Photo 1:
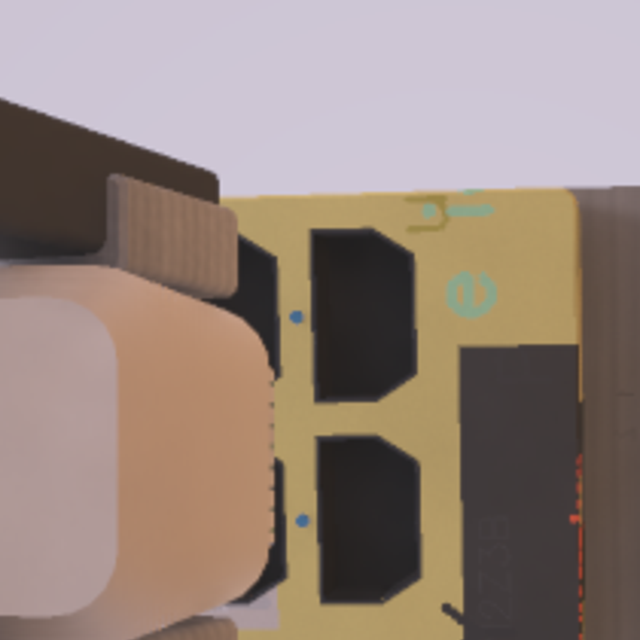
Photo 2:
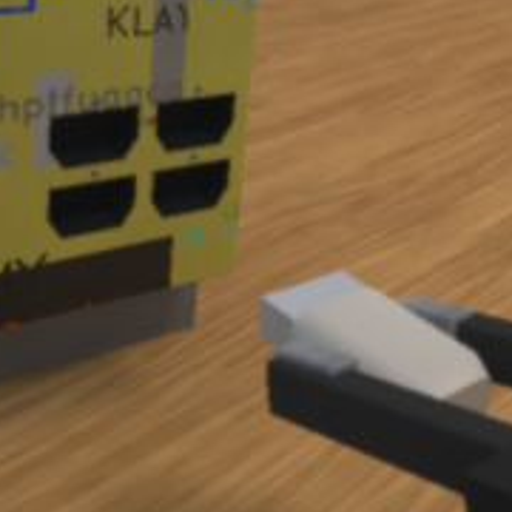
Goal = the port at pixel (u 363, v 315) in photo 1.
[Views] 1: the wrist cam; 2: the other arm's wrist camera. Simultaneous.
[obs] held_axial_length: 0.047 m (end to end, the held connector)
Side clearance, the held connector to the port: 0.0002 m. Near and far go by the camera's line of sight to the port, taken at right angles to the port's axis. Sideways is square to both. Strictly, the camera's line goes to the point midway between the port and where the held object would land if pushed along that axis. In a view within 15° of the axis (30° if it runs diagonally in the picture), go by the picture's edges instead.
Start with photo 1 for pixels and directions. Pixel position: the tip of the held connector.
[206, 457]

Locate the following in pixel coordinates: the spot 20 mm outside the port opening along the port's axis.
[338, 315]

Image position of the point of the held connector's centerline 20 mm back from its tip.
[142, 457]

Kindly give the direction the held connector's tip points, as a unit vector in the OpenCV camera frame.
[0.10, 0.00, 1.00]

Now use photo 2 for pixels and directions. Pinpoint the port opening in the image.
[190, 188]

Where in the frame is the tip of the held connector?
[298, 309]

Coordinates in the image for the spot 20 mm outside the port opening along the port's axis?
[227, 217]

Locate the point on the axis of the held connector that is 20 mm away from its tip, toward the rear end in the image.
[360, 352]

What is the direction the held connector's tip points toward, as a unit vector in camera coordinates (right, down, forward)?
[-0.67, -0.33, 0.66]

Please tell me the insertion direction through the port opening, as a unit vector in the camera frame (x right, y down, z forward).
[-0.60, -0.33, 0.72]

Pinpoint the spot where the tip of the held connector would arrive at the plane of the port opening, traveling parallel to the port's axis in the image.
[147, 185]

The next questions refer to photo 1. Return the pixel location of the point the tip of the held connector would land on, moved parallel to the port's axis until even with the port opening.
[341, 411]

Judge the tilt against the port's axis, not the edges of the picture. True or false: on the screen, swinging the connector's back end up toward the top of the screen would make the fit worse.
True

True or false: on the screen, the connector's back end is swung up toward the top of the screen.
True

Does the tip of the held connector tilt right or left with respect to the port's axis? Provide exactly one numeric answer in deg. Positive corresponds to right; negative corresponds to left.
-0.3

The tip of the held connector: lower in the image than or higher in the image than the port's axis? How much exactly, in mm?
lower, 14 mm

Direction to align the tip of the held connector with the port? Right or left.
right

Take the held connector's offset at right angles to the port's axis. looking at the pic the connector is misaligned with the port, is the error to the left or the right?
to the left

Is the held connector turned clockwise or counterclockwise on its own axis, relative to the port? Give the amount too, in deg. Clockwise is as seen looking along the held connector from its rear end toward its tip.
clockwise, 0.6°

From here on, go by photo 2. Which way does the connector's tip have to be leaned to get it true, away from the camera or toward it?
Away

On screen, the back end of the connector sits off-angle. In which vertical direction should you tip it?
Down
